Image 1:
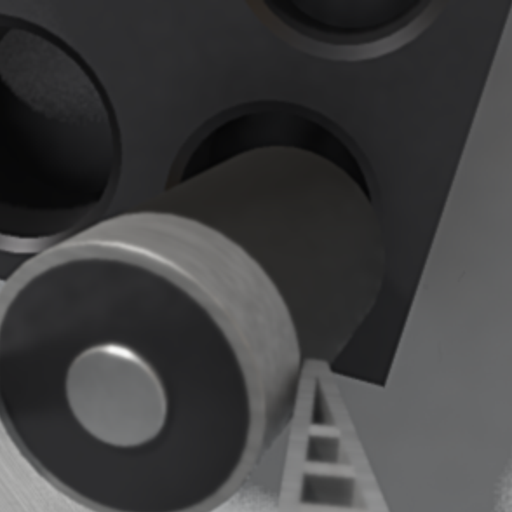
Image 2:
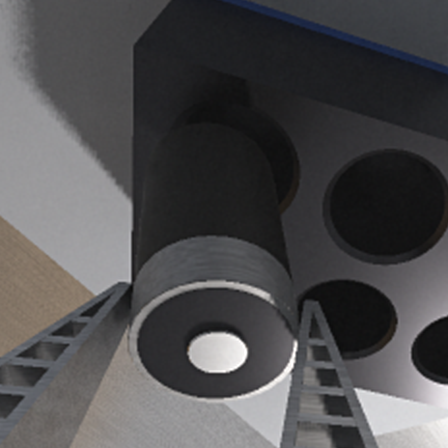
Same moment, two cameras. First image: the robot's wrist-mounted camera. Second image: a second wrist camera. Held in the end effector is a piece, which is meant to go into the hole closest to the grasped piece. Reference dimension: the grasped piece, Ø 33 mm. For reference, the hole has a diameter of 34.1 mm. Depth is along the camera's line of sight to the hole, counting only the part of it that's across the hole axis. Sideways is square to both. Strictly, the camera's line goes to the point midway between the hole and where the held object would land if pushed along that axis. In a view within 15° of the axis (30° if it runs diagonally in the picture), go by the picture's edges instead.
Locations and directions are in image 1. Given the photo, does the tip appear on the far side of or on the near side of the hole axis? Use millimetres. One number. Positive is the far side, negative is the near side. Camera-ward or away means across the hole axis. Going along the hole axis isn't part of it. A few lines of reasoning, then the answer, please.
Image 1: tip at (285, 252), hole at (273, 218)
Image 2: tip at (211, 185), hole at (232, 168)
Let g be the gap along the axis, d the offset away from image 1's camera, and s the offset to the right in image 1
s ≈ 3.8 mm
In image 1 it looks 4.2 mm out along the axis: 0.26 g + 0.97 d - 0.04 s = 4.2
In image 2 it looks 6.0 mm out along the axis: 0.5 g - 0.86 d + 0.07 s = 6.0
Solving: g = 13.1 mm, d = 1.0 mm
Answer: +1.0
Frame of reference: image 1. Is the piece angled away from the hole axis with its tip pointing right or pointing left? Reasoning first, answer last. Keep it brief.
Tip at (285, 252)
50 mm back along its center line: (160, 359)
If it were straight, that would be at (249, 371)
The difference has a component of 88.7 px left
At about 8.63 px/mm, that's 88.7 / 8.63 = 10.3 mm
Its tail end leans asin(10.3 / 50) = 12° that way, so its tip points right
Answer: right
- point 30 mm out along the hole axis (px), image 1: (253, 269)
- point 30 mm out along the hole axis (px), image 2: (211, 228)
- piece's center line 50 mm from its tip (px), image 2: (216, 311)
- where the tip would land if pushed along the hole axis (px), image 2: (220, 160)
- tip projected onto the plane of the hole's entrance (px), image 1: (292, 231)
